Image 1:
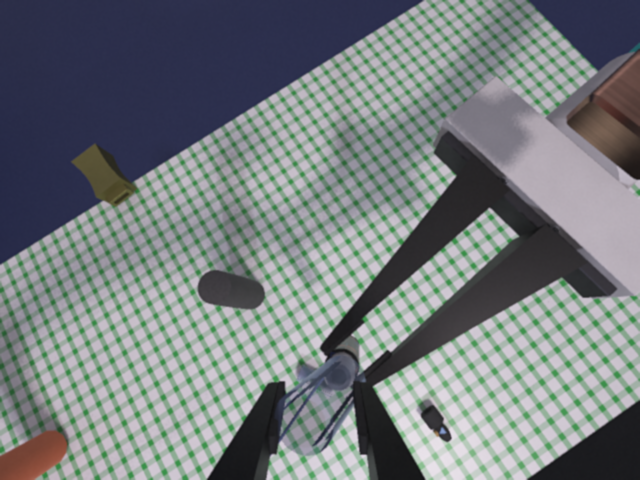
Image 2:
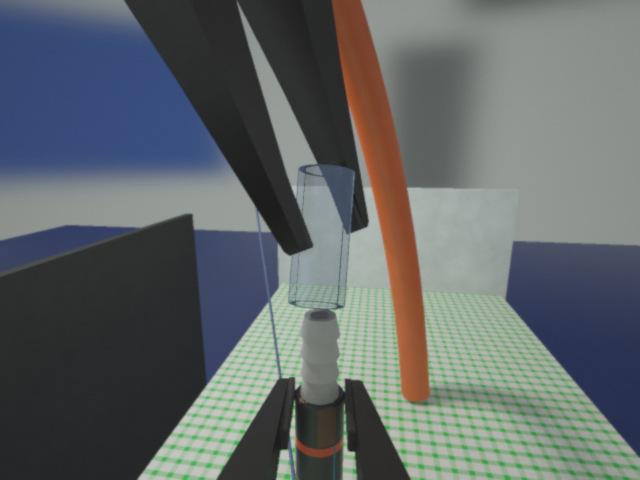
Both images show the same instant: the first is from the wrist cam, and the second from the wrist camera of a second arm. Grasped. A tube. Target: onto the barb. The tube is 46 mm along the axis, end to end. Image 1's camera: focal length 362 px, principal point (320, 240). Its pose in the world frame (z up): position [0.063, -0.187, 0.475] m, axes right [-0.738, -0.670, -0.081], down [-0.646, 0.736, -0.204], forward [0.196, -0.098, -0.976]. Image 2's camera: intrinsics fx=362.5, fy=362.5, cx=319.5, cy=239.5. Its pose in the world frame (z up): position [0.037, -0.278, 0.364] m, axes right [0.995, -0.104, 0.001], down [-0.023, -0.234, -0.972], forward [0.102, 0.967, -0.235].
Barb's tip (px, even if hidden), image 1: (338, 377)
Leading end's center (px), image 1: (343, 378)
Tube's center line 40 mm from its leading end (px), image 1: (309, 415)
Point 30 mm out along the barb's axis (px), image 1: (333, 392)
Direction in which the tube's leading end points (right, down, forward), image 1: [0.33, 0.07, 0.94]
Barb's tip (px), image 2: (320, 314)
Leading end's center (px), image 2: (316, 304)
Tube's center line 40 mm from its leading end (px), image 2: (325, 187)
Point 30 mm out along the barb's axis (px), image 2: (320, 229)
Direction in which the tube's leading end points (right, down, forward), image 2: [-0.08, 1.00, -0.03]
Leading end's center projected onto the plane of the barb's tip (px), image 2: (316, 316)
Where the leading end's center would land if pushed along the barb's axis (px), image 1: (343, 376)
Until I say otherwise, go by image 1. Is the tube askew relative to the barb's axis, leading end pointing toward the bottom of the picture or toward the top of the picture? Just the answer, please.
Up
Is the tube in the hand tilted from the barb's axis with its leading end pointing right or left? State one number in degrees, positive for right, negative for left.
+13.0
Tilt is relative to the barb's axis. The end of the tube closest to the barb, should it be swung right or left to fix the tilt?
It should be swung left.
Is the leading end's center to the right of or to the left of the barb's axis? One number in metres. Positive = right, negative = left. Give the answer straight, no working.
+0.002
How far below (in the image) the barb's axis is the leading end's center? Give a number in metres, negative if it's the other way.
0.000
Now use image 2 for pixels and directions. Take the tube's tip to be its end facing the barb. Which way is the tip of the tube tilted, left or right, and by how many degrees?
Left, 4.0 degrees
